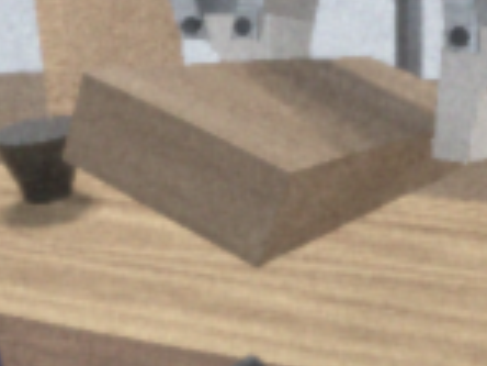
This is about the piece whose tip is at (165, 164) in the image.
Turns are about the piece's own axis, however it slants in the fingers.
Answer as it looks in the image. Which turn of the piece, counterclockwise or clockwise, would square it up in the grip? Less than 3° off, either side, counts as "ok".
counterclockwise

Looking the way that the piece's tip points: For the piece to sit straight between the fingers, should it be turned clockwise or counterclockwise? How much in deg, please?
clockwise, 19°
